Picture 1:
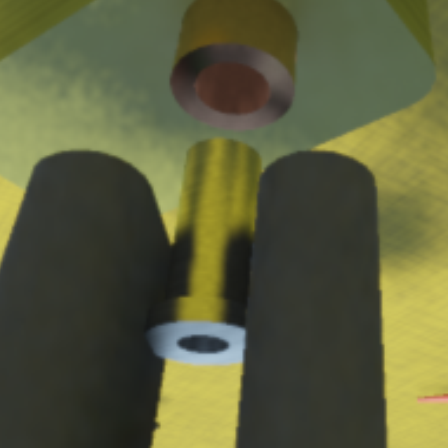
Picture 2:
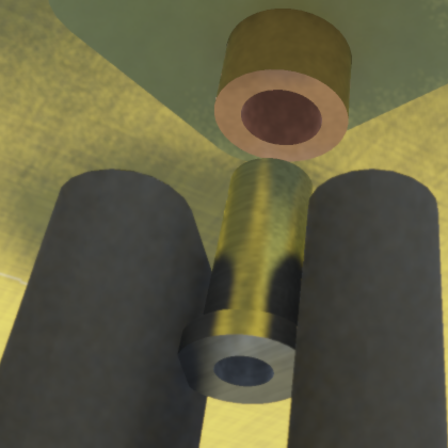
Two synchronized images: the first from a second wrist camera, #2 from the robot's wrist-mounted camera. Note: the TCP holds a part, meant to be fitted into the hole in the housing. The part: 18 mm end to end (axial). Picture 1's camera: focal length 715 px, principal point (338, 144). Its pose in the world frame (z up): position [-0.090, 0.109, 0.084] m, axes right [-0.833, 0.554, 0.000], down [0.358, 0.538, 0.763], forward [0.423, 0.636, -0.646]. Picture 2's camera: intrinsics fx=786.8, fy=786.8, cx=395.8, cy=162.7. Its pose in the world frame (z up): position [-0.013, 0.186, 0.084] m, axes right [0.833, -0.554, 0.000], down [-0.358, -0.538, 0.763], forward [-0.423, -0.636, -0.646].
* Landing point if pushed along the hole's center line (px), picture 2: (281, 113)
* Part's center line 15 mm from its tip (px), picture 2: (249, 335)
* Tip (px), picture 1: (224, 160)
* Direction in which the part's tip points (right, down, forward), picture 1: [0.00, -0.81, 0.59]
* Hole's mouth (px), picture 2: (281, 118)

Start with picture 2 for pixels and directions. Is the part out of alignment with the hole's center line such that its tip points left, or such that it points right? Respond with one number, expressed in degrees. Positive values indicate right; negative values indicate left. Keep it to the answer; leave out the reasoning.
1
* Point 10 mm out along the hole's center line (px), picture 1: (222, 166)
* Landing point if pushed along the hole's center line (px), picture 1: (233, 94)

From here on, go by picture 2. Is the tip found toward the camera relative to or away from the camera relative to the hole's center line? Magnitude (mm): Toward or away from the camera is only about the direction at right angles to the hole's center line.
Toward, 0.6 mm

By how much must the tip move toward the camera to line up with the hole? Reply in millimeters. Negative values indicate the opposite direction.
-0.6
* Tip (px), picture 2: (271, 186)

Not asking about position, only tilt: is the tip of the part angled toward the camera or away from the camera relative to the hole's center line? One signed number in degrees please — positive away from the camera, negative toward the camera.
4
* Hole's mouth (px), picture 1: (232, 89)
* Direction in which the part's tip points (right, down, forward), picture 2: [0.00, -0.71, 0.70]
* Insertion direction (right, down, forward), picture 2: [0.00, -0.76, 0.65]
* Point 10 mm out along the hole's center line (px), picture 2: (270, 202)

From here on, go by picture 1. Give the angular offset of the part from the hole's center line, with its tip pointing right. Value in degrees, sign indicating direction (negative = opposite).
-1
